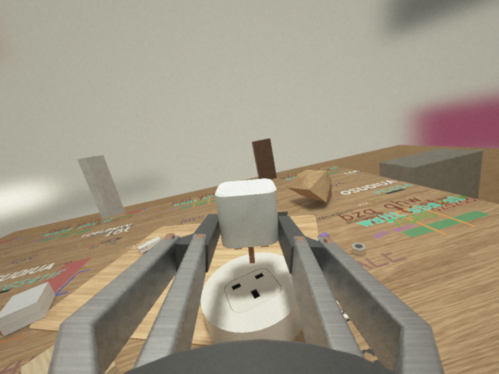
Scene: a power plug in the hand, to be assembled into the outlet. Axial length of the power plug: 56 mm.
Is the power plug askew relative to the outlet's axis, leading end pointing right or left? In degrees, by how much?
6 deg left
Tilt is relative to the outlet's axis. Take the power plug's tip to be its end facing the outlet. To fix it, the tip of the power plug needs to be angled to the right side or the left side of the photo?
It needs to be angled to the right side.
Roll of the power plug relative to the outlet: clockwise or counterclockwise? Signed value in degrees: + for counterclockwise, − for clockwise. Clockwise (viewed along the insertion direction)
-20
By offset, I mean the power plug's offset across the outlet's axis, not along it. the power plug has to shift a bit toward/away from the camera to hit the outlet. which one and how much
away, 4.5 mm
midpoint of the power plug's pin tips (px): [251, 254]
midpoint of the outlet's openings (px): [251, 287]
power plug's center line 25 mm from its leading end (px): [249, 225]
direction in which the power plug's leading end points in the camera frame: [0.08, 0.95, 0.29]
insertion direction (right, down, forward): [0.19, 0.95, 0.26]
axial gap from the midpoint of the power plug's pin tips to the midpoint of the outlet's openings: 34.1 mm
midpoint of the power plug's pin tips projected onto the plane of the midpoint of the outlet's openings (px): [259, 289]
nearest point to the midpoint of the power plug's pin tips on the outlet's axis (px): [243, 253]
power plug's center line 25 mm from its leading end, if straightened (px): [245, 225]
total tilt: 7 deg
